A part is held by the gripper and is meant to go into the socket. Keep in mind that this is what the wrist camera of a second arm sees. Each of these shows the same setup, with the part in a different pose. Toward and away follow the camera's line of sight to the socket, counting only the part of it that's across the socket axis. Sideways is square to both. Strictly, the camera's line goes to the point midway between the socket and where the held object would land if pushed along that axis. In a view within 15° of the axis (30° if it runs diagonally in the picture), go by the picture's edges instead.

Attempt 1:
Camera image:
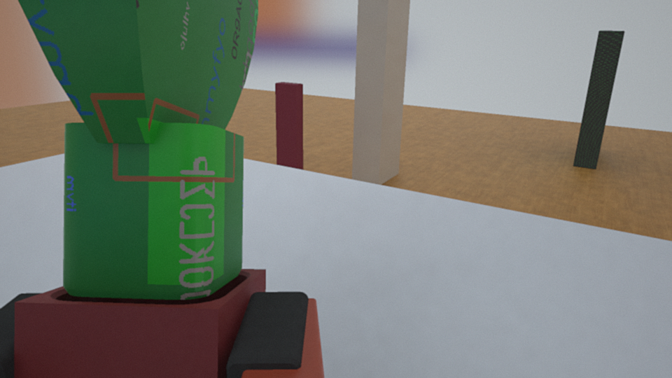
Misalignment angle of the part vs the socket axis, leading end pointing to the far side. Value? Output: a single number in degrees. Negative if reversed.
0
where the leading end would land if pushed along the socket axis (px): [161, 282]
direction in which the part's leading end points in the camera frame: [-0.01, 1.00, 0.00]

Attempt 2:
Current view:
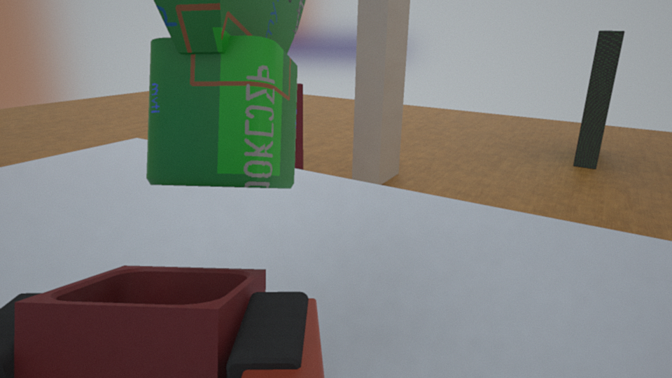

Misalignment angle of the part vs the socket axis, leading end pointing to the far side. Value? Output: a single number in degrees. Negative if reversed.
-1
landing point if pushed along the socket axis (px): [224, 270]
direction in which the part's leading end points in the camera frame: [-0.03, 1.00, -0.01]

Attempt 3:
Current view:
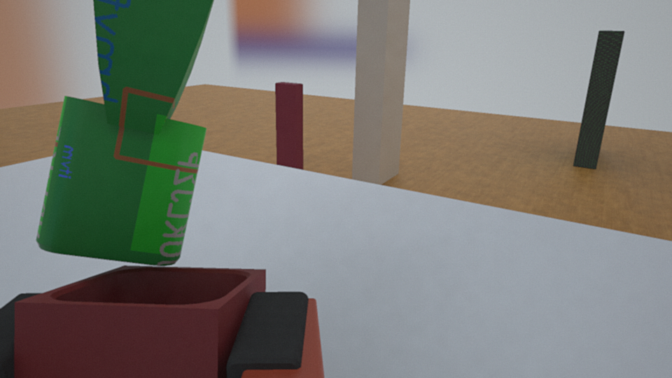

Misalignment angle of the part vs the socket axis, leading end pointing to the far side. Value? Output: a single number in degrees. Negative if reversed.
5
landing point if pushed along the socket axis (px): [115, 270]
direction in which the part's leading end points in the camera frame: [-0.21, 0.98, 0.02]

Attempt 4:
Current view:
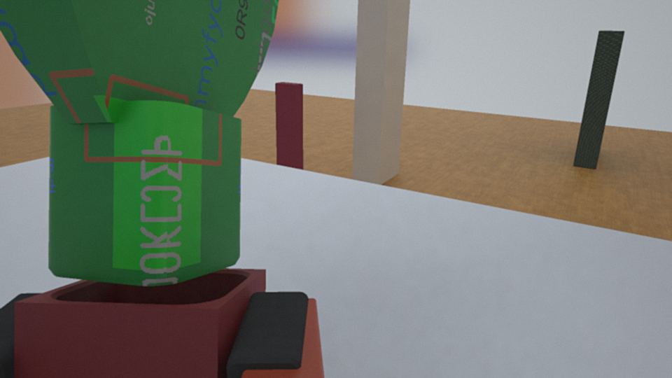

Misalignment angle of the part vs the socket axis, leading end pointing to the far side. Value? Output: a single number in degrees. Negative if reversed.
0
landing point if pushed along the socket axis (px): [151, 285]
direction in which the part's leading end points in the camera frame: [-0.01, 1.00, 0.00]

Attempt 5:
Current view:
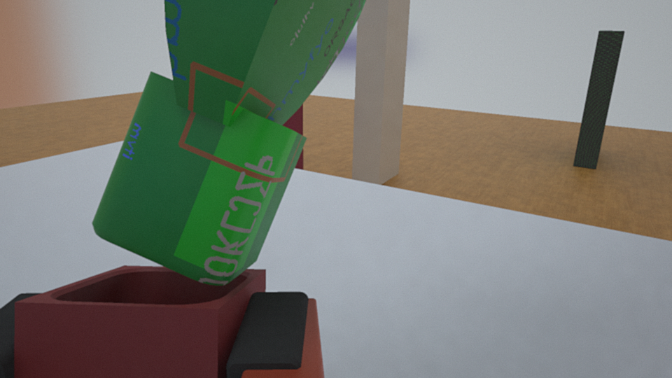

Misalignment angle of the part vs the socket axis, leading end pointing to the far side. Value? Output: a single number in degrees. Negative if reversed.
10
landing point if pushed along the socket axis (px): [180, 283]
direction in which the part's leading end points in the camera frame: [-0.38, 0.92, 0.05]

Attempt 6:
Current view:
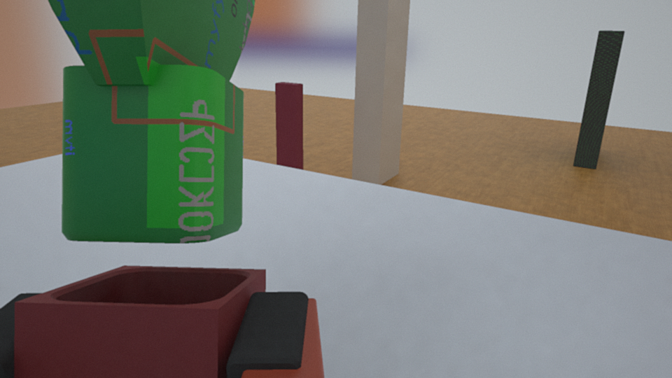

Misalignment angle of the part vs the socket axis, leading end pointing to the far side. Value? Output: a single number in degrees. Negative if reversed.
0
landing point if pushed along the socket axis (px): [160, 283]
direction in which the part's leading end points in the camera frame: [-0.01, 1.00, 0.00]

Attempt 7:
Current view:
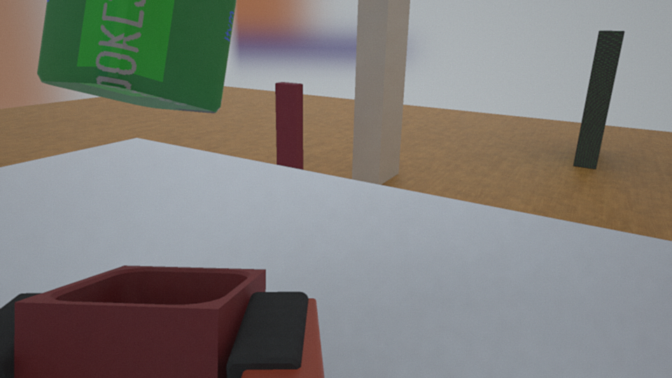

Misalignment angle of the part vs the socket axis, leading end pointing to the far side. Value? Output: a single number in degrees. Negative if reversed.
4
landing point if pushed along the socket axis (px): [130, 281]
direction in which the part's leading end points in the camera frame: [-0.15, 0.99, 0.02]

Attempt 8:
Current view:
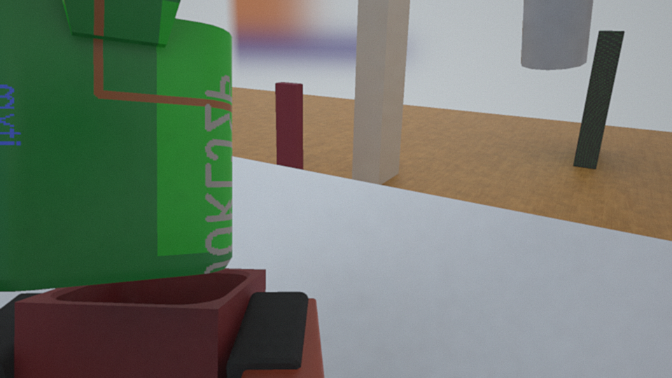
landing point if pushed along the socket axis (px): [112, 330]
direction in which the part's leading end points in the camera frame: [0.00, 1.00, 0.00]
